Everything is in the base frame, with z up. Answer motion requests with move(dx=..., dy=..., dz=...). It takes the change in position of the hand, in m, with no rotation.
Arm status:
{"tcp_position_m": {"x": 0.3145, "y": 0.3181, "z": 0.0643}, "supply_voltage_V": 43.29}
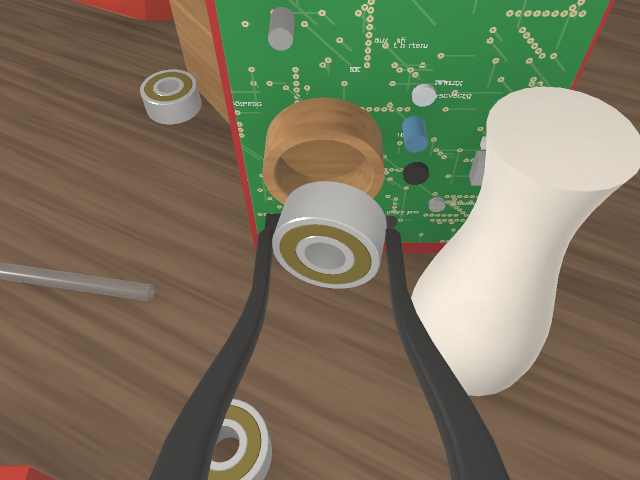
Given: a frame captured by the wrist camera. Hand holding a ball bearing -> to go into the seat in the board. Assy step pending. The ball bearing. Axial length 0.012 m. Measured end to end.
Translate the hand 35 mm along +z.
move(dx=0.0000, dy=0.0000, dz=0.0350)
